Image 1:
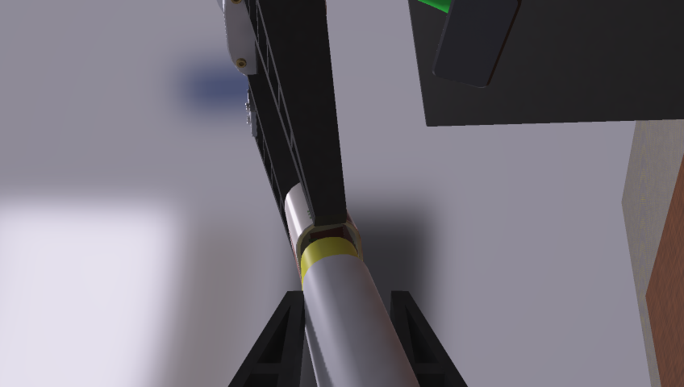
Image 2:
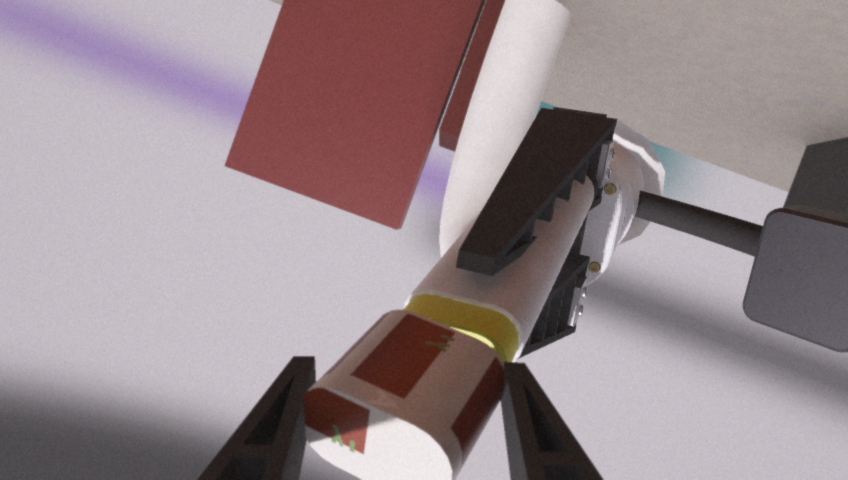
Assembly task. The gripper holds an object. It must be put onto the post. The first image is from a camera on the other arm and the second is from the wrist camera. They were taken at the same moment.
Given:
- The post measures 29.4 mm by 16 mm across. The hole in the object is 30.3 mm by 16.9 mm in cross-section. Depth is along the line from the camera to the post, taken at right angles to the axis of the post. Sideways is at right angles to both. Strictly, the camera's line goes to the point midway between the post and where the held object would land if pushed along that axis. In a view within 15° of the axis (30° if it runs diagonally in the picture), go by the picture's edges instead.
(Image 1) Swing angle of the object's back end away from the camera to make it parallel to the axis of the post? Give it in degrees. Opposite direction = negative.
-3
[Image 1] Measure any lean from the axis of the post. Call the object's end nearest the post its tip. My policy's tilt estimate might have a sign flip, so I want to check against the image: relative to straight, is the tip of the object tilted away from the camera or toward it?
The tip is tilted toward the camera.
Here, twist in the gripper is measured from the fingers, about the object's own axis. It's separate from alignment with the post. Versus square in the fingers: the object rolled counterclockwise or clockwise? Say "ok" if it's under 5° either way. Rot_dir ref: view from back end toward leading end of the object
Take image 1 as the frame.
Clockwise
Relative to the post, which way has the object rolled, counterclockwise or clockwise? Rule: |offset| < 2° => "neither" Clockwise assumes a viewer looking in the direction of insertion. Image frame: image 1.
Clockwise
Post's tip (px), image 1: (329, 280)
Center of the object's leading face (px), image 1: (332, 267)
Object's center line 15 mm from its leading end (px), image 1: (323, 243)
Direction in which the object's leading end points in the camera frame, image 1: [0.22, 0.40, -0.89]
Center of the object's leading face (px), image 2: (438, 358)
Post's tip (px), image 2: (446, 351)
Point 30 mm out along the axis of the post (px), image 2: (391, 436)
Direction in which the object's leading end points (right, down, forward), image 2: [0.42, -0.39, 0.81]
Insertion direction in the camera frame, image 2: [0.38, -0.41, 0.83]
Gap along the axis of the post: 5.7 mm
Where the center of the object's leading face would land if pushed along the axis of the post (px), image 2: (447, 344)
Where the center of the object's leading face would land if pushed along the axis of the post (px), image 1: (336, 279)
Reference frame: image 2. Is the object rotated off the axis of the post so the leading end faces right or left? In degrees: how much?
3° right
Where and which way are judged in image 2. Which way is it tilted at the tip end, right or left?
right
